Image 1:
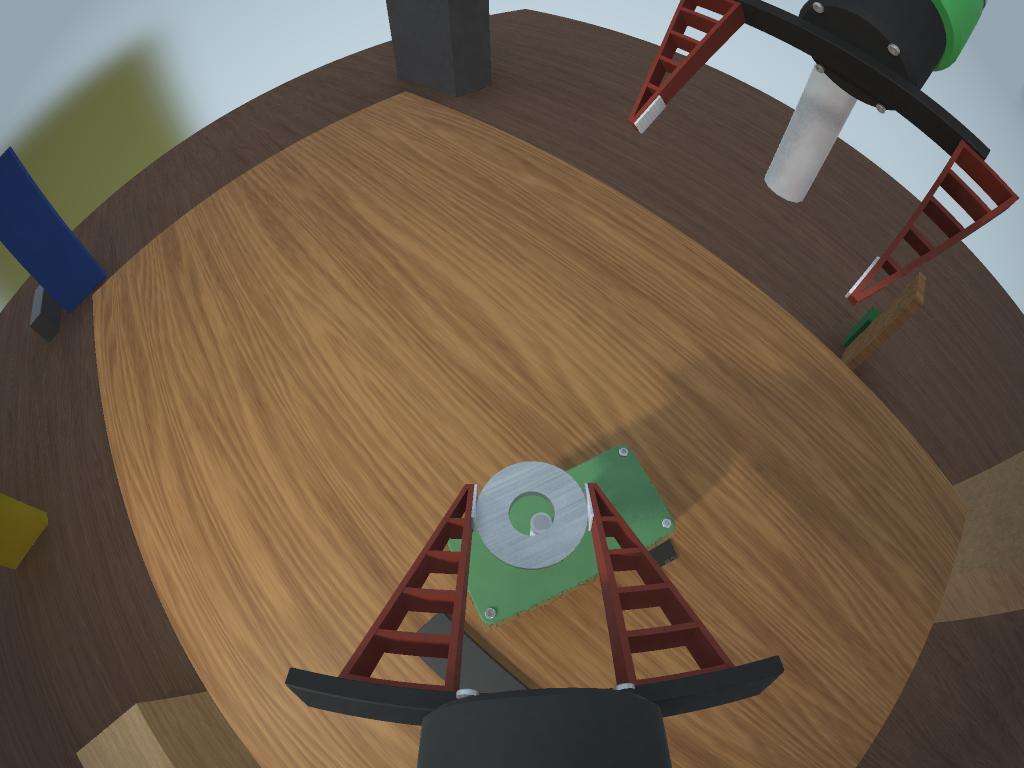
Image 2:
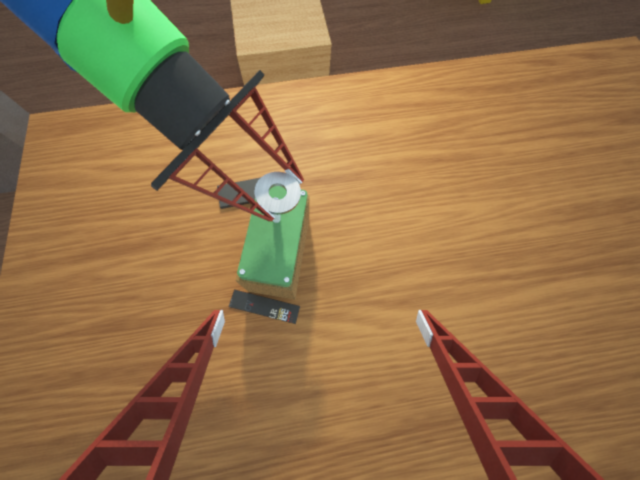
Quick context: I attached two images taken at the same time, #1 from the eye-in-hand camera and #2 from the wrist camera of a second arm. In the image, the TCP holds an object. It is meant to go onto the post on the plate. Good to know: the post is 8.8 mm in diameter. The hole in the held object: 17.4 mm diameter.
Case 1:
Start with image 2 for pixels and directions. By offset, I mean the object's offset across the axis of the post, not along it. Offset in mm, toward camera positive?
-3 mm
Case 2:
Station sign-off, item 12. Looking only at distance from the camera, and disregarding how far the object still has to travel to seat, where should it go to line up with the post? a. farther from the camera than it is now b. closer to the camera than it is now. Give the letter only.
b
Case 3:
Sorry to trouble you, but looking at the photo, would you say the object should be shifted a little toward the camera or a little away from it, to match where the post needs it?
toward
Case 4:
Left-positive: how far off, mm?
-3 mm
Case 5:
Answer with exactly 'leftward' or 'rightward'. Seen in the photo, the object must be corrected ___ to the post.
leftward
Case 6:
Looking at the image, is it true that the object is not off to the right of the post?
No
